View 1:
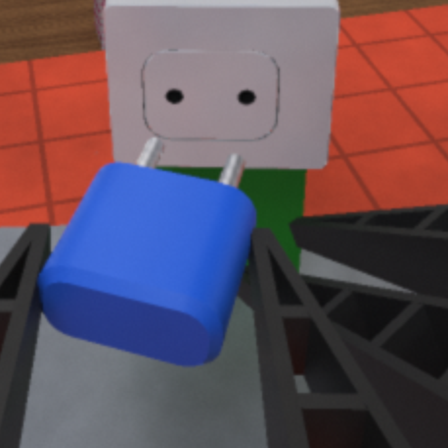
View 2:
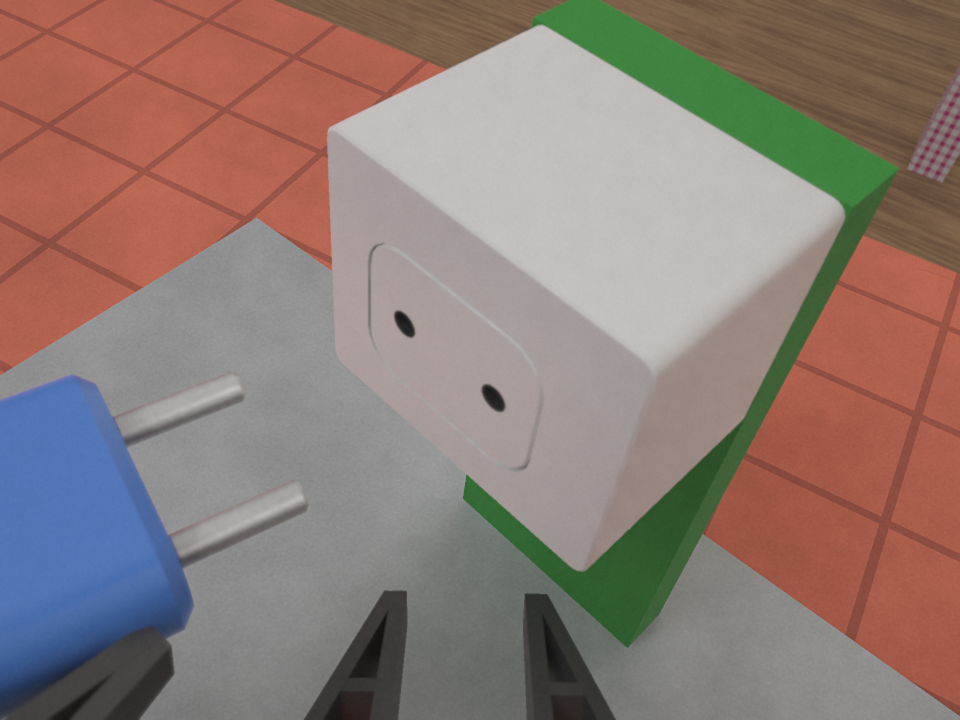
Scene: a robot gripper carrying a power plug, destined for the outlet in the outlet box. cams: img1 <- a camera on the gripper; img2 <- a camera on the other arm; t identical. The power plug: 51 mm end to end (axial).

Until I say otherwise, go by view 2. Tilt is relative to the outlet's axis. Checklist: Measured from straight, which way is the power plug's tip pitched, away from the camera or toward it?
The tip is pitched 6.3° toward the camera.
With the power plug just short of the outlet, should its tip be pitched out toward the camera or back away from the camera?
Back away from the camera
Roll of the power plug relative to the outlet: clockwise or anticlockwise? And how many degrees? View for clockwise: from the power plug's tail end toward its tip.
2.6 deg clockwise
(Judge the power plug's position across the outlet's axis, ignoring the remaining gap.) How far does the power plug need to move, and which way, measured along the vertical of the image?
5.1 mm toward the bottom
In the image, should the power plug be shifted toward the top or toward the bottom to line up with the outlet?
Toward the bottom
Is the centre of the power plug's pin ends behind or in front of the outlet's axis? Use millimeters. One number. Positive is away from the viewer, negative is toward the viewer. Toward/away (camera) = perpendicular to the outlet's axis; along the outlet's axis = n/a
-3.0
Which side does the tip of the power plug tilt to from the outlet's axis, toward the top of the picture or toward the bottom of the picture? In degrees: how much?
11.4 deg down
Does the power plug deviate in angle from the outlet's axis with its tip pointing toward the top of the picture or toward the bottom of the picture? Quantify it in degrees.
11.4 deg down
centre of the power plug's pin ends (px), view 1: (196, 152)
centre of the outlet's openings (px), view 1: (210, 96)
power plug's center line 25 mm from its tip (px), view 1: (165, 225)
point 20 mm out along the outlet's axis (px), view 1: (209, 143)
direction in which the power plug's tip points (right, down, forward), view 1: [0.29, -0.47, 0.83]
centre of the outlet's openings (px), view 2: (447, 360)
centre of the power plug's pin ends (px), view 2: (270, 437)
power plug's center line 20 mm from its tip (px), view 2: (117, 502)
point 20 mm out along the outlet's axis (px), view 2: (344, 433)
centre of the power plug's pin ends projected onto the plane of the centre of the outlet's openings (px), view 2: (436, 325)
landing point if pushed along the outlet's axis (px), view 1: (199, 80)
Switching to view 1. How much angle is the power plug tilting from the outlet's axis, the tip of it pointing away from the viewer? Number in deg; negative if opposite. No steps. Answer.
-0.1
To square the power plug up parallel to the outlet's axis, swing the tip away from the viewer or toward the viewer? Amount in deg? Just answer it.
0.1 deg away
